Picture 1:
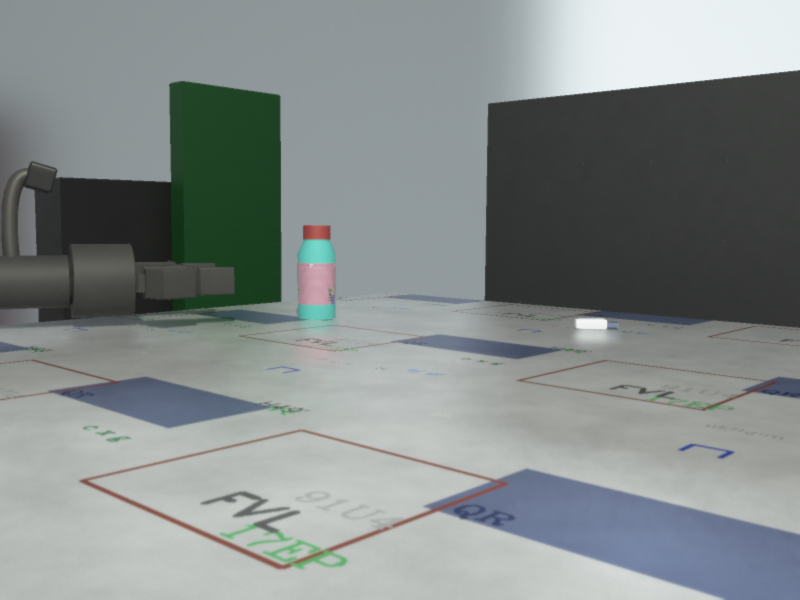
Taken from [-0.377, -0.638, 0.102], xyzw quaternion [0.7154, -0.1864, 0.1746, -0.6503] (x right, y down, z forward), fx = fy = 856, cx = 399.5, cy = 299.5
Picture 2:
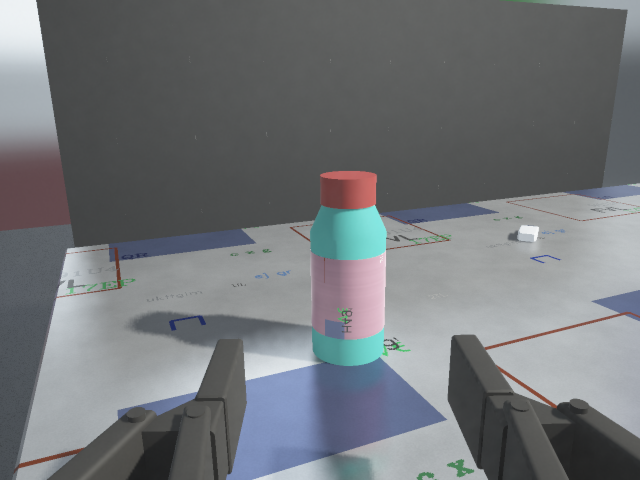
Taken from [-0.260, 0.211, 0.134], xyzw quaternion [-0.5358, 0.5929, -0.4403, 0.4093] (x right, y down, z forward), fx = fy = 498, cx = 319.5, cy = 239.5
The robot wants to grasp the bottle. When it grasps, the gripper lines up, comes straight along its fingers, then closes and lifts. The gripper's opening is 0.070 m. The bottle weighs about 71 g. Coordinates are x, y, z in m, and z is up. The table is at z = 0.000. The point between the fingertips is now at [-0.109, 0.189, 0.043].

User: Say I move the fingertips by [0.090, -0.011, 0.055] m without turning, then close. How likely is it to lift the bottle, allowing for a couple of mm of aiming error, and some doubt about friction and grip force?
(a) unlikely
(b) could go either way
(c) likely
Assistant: b

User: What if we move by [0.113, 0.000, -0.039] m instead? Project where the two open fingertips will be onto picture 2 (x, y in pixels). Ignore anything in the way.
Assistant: [259, 328] and [379, 326]

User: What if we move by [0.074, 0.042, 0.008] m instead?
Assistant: [163, 279] and [312, 276]
